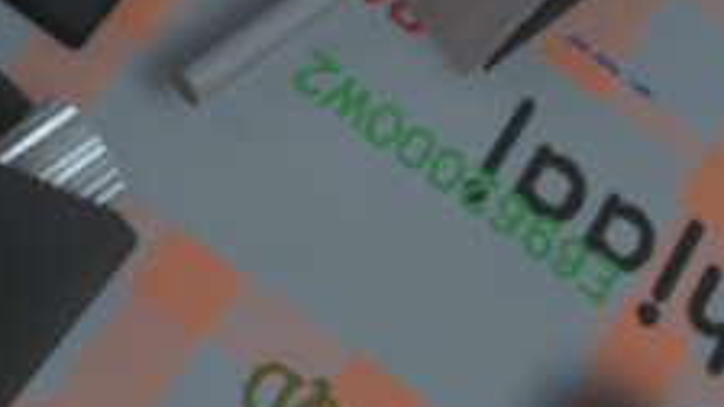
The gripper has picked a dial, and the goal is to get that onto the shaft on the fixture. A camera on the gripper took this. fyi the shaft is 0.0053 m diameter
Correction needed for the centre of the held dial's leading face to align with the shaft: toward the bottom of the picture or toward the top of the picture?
Down
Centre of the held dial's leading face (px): x=87, y=145
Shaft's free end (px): x=184, y=88
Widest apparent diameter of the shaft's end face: 40 px
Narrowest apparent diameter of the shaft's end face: 15 px
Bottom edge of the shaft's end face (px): x=195, y=105
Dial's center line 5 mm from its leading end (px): x=57, y=167
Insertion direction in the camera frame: [0.75, -0.60, 0.29]
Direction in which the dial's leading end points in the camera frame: [0.77, -0.61, 0.19]
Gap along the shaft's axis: 15.7 mm
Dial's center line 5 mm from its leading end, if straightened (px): x=57, y=166
